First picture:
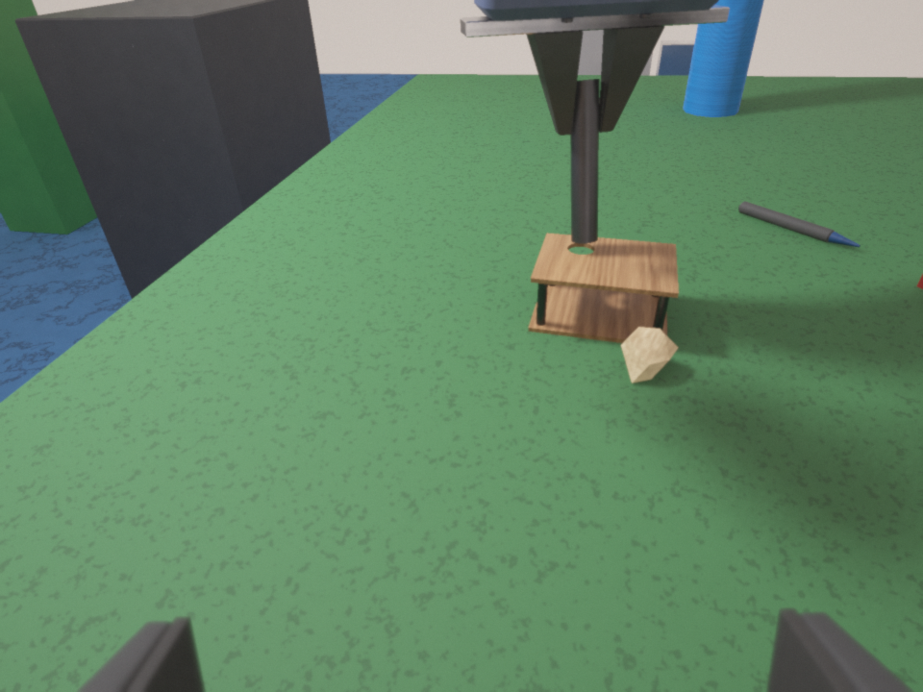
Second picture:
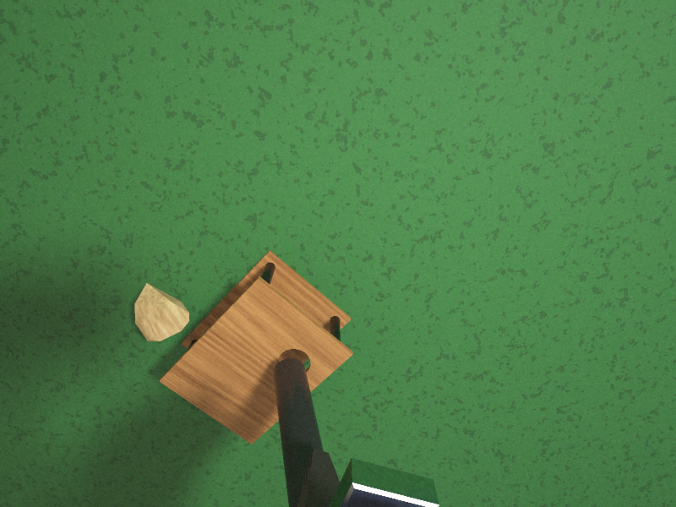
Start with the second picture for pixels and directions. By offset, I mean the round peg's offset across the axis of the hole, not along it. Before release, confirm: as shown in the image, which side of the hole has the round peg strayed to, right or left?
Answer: Left

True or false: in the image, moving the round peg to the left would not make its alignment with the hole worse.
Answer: False

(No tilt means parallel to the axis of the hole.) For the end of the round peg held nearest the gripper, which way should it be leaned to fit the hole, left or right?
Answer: left
